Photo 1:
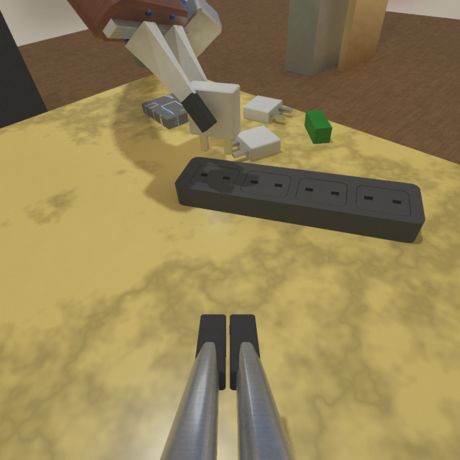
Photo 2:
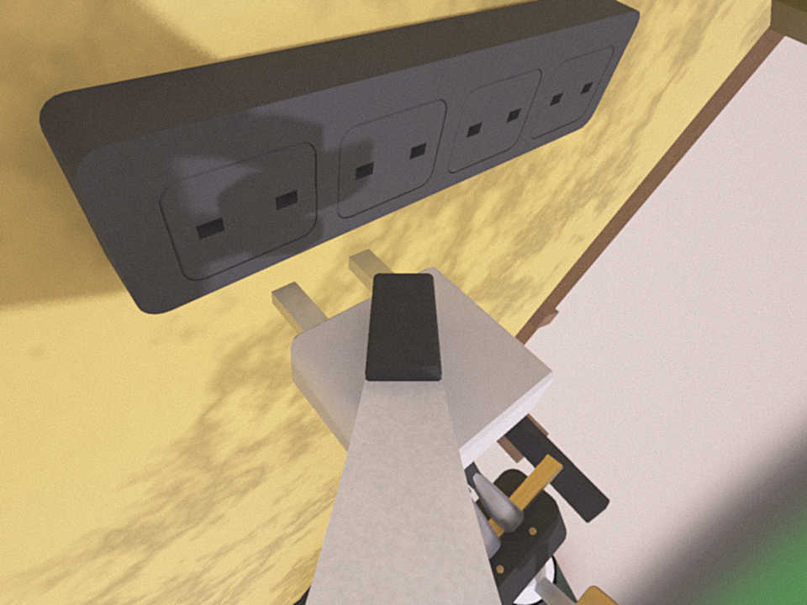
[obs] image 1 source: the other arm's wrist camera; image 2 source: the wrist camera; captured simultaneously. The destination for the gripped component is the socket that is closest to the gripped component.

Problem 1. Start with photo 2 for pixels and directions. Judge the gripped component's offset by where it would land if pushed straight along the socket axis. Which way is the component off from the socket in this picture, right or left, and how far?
Right, 4 mm
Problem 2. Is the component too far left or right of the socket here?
right
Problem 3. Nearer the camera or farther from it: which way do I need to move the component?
Nearer the camera.
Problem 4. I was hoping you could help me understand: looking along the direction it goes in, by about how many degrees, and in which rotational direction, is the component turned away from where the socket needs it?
3° clockwise
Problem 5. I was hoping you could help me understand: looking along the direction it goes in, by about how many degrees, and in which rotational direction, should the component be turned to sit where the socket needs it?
3° counterclockwise
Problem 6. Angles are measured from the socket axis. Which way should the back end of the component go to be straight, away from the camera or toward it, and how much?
Away from the camera, 2 degrees.
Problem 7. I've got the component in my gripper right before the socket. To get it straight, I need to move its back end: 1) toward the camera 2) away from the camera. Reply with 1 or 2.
2
